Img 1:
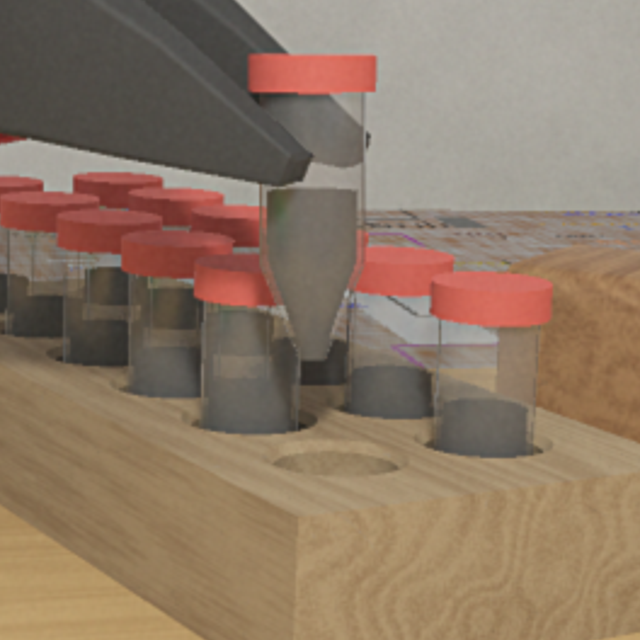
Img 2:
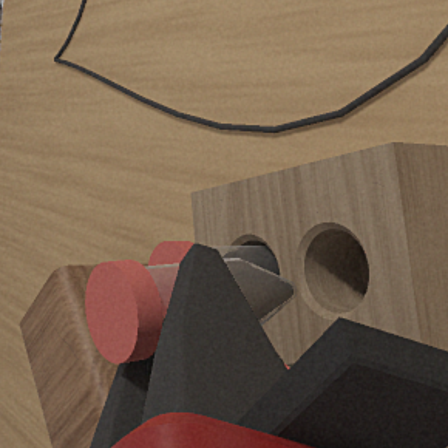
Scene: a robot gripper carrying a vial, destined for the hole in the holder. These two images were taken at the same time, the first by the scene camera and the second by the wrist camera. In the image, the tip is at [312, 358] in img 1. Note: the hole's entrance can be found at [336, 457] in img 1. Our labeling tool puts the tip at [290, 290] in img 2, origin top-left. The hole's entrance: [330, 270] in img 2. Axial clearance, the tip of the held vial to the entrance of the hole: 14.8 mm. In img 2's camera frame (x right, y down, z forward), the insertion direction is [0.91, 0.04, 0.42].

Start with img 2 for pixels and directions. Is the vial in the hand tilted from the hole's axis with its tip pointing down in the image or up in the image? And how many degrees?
Up, 3°

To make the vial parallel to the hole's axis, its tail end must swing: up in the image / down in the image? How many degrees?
Up, 3°

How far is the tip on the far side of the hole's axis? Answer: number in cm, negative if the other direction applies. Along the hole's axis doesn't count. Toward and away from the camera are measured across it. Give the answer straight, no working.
-0.3

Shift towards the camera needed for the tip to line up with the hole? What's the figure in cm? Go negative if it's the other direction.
-0.3

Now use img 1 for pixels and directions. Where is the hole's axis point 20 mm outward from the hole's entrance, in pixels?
[341, 328]

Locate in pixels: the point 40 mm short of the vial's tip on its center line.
[312, 93]

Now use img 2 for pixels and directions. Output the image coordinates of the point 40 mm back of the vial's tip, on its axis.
[135, 309]

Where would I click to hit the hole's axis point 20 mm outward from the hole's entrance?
[261, 272]

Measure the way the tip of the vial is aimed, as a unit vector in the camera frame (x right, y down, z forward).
[0.90, -0.02, 0.44]

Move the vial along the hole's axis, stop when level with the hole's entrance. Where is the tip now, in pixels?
[340, 287]

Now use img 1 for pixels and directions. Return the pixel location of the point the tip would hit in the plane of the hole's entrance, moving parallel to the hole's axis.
[308, 453]

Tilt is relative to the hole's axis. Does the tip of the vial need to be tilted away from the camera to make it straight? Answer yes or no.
yes

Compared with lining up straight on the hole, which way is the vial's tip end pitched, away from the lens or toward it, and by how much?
Toward the lens, 3°

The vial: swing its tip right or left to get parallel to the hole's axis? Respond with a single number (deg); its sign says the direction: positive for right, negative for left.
-2

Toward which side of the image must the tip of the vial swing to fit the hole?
Left

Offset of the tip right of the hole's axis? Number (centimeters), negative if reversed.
-0.4
